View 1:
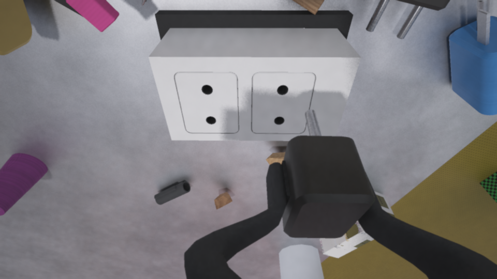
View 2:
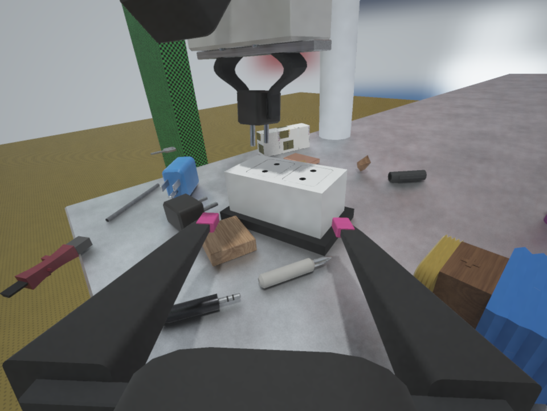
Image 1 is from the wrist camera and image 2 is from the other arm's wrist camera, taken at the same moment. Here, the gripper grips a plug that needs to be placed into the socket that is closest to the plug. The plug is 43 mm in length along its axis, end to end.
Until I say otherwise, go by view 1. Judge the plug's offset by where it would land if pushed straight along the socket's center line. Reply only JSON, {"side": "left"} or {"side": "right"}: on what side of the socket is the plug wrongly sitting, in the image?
{"side": "right"}
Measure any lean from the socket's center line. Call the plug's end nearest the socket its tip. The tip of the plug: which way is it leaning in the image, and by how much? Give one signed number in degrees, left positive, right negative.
-2°
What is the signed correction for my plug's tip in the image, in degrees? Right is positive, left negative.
-2°
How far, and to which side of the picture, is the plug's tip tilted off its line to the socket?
2° to the right
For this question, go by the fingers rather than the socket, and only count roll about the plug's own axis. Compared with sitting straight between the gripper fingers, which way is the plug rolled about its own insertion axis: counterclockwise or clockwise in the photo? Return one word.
counterclockwise
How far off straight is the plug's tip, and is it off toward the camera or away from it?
7°, toward the camera
